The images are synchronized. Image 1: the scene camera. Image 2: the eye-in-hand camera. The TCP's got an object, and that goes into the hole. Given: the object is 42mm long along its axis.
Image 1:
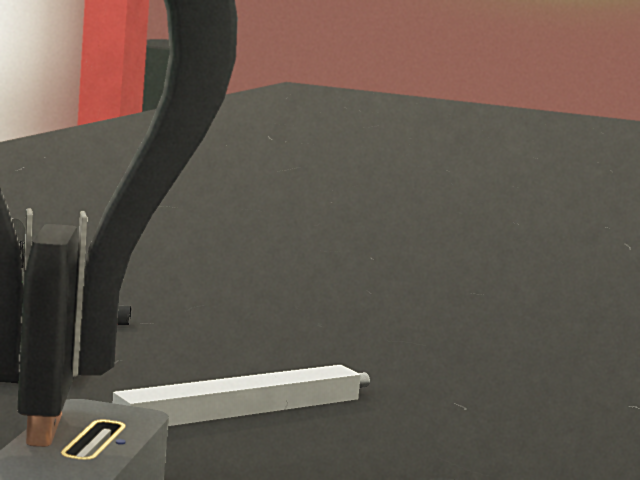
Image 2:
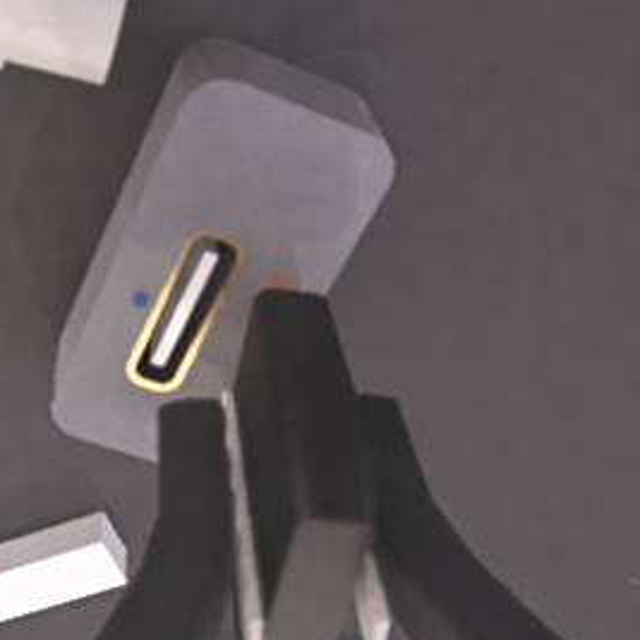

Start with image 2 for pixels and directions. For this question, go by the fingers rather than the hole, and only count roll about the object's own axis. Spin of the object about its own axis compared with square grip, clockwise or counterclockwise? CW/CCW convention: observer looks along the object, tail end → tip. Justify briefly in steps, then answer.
Across its tip, its midline runs from (243, 347) to (283, 352)
Square in the fingers, that would run from (243, 350) to (284, 349)
So it's rolled about 10° clockwise
Answer: clockwise

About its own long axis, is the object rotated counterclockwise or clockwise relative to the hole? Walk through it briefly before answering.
Across its tip, its midline runs from (243, 347) to (283, 352)
Matched to the hole, that would run from (245, 343) to (282, 356)
So it's rolled about 14° counterclockwise
Answer: counterclockwise

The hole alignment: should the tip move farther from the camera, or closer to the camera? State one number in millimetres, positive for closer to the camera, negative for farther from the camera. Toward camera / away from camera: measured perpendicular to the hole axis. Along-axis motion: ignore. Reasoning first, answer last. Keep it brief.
Image 2: tip at (263, 350), hole at (183, 314)
Image 1: tip at (44, 428), hole at (94, 438)
Let g be the gap along the axis, d the offset away from image 2's camera, and s the offset to the right in image 2
s ≈ 9.2 mm
In image 2 it looks 5.2 mm out along the axis: 0.52 g + 0.85 d - 0.06 s = 5.2
In image 1 it looks 1.7 mm out along the axis: 0.94 g + 0.34 d - 0.08 s = 1.7
Solving: g = 0.2 mm, d = 6.7 mm
Answer: 6.7

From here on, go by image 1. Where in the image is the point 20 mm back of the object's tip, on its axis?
(49, 336)

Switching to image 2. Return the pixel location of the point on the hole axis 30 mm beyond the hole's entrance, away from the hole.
(194, 474)

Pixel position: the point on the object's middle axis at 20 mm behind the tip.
(282, 451)

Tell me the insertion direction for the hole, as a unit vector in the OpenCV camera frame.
[0.02, -0.56, 0.83]

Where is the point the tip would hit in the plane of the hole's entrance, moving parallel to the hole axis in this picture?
(263, 349)

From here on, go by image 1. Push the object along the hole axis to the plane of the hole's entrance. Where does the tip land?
(44, 429)

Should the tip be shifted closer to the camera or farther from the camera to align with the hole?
closer

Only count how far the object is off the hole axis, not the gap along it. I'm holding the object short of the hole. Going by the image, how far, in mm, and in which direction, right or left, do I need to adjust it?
10.3 mm, right

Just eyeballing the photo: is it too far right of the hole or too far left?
It's too far left.
